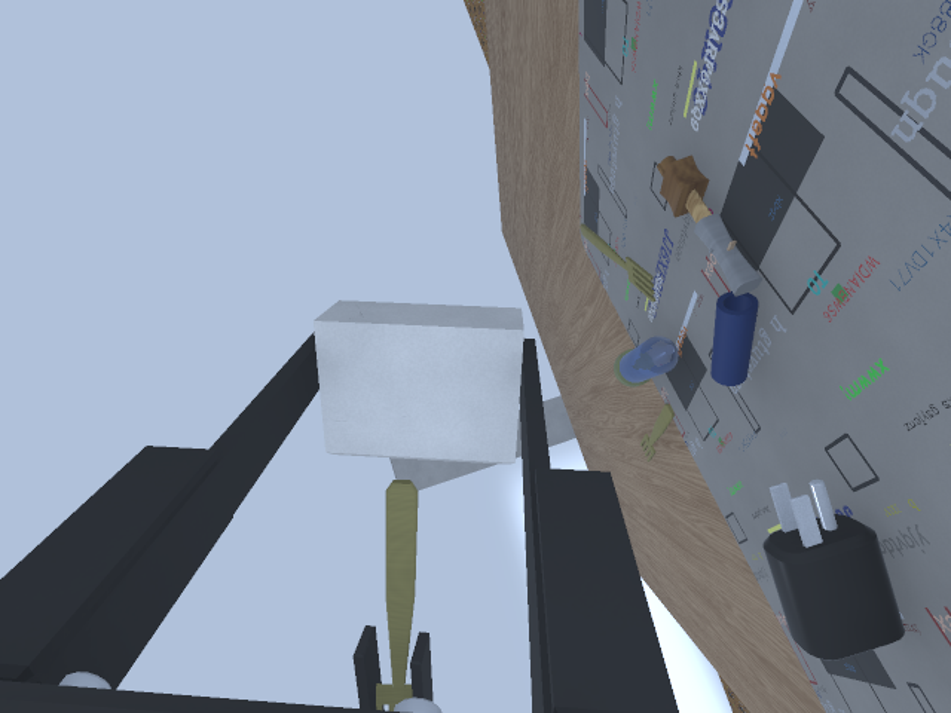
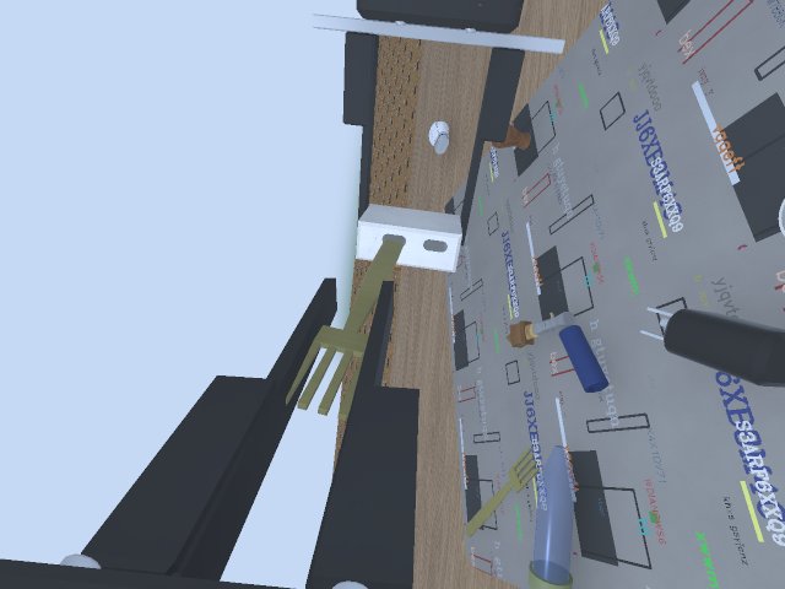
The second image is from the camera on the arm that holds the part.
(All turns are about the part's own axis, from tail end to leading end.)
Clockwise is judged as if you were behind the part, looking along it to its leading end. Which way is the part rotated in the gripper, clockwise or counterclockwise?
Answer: clockwise
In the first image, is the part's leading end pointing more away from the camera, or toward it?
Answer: toward
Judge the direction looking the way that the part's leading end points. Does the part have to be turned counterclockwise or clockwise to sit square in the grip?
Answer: counterclockwise
